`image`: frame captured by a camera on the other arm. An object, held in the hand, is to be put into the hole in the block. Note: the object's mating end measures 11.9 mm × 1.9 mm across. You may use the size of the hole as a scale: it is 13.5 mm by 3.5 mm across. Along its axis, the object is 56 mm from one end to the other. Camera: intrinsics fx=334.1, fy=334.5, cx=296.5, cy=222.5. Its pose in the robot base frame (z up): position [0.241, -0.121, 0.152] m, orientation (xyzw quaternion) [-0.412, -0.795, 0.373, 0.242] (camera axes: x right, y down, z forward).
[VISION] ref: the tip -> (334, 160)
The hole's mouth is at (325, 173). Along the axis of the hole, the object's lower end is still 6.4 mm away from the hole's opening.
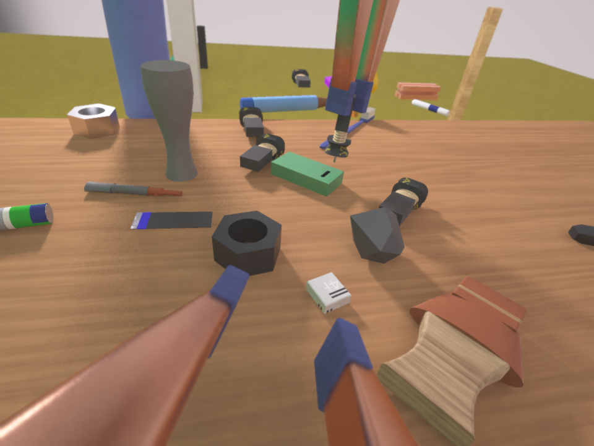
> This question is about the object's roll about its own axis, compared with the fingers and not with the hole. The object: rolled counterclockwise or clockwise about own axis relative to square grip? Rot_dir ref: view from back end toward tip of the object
Counterclockwise
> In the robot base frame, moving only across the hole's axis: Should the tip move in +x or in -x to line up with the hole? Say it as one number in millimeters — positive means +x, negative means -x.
15.8
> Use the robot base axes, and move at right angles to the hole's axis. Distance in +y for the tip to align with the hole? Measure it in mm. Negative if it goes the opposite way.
0.5
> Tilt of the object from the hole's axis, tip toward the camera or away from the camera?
Toward
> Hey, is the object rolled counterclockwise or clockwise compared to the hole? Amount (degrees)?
Can't tell exactly from this view: somewhere between 12 degrees counterclockwise and 47 degrees counterclockwise. A closer look or another angle would help.
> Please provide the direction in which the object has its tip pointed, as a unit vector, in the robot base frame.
[0.14, 0.00, -0.99]
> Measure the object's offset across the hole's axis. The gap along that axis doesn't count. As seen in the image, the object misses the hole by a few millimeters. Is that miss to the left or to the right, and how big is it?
To the right, 6.1 mm
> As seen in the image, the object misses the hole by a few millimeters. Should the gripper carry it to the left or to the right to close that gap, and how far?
To the left, 6.1 mm
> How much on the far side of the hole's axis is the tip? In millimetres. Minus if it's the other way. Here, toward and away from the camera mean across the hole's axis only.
14.6
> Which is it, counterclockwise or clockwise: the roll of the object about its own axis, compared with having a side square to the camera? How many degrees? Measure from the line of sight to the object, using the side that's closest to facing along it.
Can't tell exactly from this view: somewhere between 21 degrees clockwise and 14 degrees counterclockwise. A closer look or another angle would help.
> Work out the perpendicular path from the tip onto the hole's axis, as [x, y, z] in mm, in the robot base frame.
[15.8, 0.5, 0.0]
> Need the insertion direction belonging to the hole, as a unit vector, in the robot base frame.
[0.00, 0.00, -1.00]
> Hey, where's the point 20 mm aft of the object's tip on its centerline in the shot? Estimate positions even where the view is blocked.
(339, 138)
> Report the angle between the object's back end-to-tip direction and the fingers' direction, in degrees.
0
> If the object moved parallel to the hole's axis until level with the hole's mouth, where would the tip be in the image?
(333, 167)
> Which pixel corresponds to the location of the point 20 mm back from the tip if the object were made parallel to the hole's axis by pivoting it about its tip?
(338, 139)
